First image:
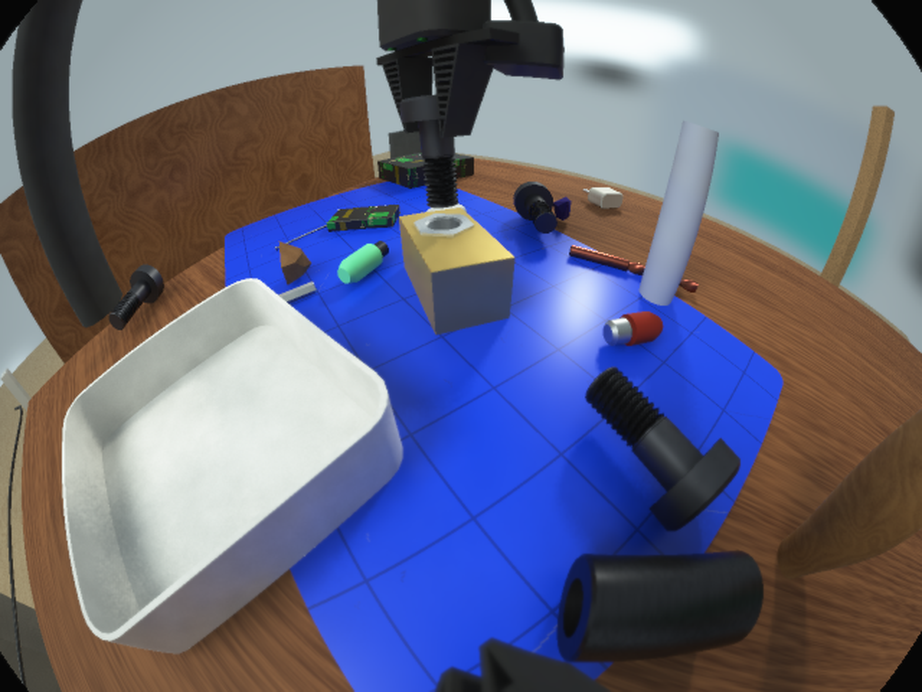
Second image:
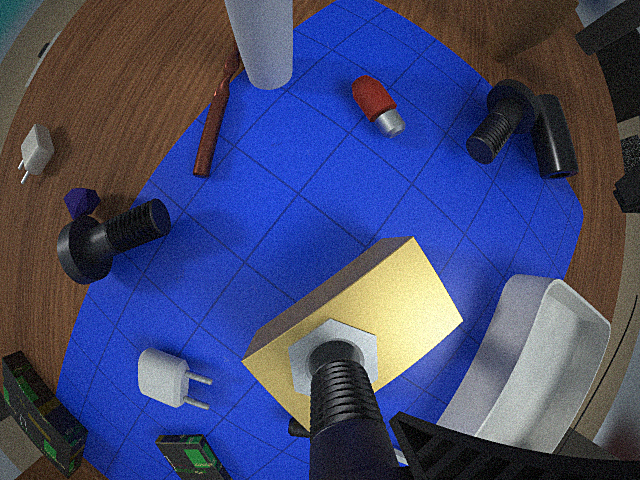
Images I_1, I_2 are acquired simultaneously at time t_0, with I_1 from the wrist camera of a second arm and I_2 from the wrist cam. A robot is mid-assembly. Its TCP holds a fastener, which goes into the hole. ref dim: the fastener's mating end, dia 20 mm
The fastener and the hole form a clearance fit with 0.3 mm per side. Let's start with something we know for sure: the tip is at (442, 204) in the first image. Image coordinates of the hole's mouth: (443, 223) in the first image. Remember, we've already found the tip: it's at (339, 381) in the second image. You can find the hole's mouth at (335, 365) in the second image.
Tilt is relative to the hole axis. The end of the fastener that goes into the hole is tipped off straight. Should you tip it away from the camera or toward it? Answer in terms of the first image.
away
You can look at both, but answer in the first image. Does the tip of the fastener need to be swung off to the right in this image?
No.
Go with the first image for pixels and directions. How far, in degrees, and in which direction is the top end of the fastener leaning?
2° to the left
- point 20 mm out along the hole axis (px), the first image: (442, 193)
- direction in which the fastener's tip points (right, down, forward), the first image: [0.07, 0.77, 0.64]
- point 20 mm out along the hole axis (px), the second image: (343, 392)
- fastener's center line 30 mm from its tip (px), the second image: (349, 444)
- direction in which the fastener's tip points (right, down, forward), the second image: [0.01, -0.07, 1.00]
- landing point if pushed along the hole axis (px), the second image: (335, 365)
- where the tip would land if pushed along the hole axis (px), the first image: (443, 223)
